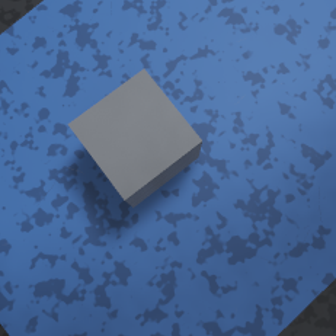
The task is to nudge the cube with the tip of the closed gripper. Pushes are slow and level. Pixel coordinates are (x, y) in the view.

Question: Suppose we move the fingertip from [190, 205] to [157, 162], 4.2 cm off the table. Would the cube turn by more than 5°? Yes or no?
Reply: No
